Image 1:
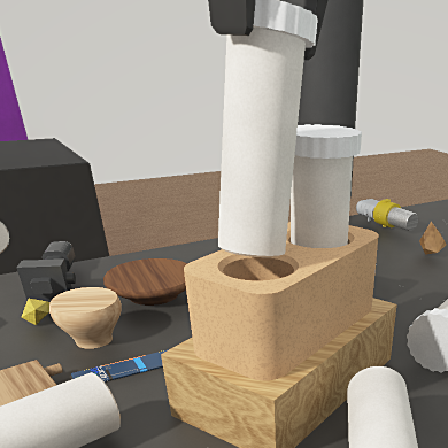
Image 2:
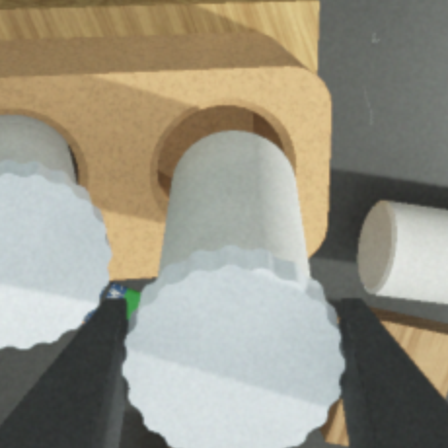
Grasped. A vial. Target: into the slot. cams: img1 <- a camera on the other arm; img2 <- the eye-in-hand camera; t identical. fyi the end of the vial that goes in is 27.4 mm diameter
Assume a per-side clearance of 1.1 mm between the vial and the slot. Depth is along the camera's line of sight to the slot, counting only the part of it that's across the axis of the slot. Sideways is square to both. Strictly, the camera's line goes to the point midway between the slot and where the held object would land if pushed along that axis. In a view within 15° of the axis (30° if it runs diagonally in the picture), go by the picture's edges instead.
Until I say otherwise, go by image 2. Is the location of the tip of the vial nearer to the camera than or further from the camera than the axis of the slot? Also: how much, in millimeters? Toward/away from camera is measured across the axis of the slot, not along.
3 mm further

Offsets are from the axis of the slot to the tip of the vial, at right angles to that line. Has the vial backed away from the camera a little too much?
Yes

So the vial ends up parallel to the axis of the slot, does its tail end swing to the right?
Yes

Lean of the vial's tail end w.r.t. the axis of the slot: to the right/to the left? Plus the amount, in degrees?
10 degrees left

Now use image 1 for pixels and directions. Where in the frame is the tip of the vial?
[251, 251]

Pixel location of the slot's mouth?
[258, 265]

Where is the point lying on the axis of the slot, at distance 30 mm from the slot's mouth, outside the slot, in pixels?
[255, 188]

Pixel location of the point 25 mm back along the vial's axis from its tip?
[256, 185]

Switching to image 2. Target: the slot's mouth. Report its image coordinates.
[223, 170]

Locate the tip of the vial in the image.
[233, 188]

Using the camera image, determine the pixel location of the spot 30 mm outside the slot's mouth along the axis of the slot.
[253, 217]

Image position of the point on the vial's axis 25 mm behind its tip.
[233, 231]

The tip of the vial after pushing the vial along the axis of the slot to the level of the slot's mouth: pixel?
[228, 180]

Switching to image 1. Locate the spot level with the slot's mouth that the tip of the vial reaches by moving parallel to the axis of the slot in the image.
[252, 264]

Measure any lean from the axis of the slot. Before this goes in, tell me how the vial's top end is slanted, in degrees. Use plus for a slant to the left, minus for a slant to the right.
-7°
